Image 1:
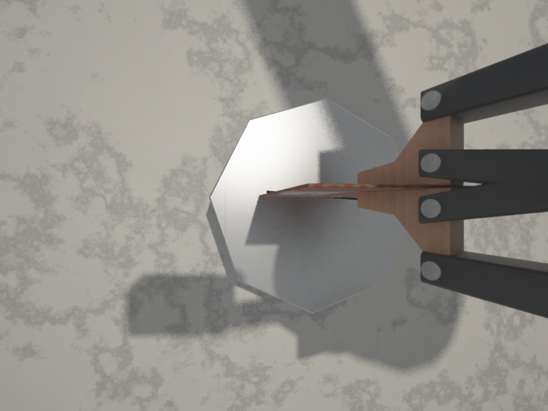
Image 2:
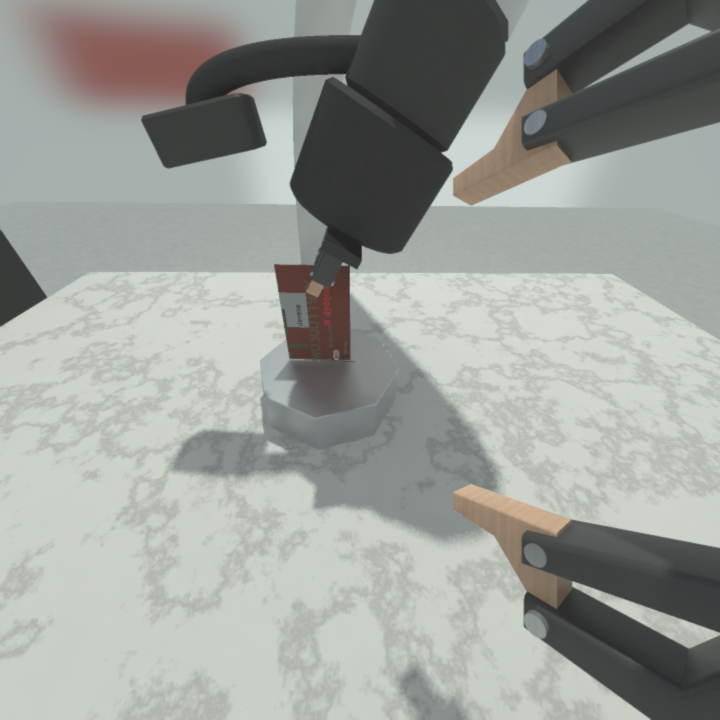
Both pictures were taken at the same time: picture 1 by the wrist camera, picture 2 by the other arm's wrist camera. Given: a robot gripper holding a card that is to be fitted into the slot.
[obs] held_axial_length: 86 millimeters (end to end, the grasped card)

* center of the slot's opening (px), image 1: (313, 195)
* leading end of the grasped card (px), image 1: (307, 196)
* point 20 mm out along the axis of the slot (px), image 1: (327, 194)
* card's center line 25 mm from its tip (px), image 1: (323, 194)
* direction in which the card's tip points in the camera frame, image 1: [-0.19, 0.00, 0.98]
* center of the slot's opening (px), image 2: (325, 360)
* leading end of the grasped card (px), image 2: (319, 359)
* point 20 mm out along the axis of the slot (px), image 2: (323, 341)
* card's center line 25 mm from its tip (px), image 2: (317, 336)
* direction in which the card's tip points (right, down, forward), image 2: [-0.02, 0.78, 0.63]
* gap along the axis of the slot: 1.1 mm
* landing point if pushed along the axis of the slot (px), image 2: (320, 360)
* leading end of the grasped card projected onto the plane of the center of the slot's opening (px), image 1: (306, 196)

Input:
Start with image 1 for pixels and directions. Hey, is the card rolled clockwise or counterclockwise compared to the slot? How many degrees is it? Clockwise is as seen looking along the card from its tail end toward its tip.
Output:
4° counterclockwise

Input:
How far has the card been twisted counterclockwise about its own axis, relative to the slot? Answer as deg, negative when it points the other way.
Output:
+4

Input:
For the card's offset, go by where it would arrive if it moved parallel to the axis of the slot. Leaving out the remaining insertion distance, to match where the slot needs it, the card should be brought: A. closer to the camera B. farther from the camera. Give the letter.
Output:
B

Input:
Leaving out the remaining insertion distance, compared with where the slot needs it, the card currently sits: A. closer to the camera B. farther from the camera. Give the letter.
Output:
A
